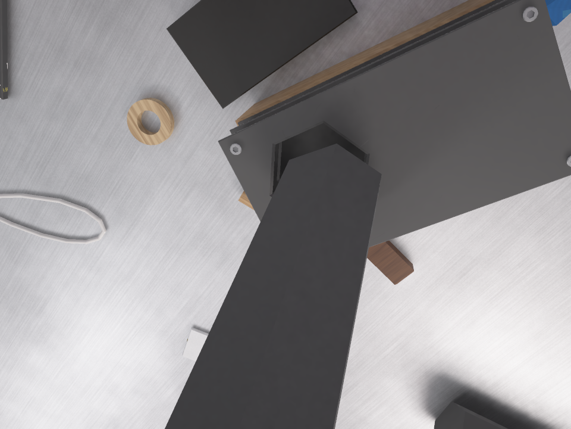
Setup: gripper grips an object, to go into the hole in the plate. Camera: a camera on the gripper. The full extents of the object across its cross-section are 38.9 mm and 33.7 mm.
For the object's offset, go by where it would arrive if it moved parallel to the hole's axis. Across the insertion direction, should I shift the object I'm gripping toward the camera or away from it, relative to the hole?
I should shift it toward the camera.
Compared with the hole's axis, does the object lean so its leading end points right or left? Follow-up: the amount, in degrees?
4.0° right
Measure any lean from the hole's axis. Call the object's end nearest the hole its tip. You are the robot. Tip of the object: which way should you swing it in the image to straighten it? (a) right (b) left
b
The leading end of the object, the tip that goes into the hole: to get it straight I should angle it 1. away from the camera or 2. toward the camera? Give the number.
1
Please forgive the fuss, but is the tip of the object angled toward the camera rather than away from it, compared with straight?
Yes
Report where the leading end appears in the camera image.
[332, 188]
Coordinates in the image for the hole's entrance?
[318, 175]
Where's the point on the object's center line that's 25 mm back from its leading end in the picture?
[319, 231]
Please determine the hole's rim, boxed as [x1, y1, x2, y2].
[272, 126, 366, 220]
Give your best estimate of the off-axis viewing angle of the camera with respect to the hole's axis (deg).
18.7
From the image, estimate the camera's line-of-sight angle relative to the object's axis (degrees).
37.0
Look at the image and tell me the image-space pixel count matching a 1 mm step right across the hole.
2.6
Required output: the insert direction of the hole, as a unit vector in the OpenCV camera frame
[0.14, -0.38, 0.91]
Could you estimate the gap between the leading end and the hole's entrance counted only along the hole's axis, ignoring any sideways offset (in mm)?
7
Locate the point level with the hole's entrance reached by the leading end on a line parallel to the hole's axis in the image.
[333, 182]
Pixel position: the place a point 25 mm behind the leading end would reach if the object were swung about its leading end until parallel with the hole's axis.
[328, 214]
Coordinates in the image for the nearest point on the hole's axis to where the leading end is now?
[316, 181]
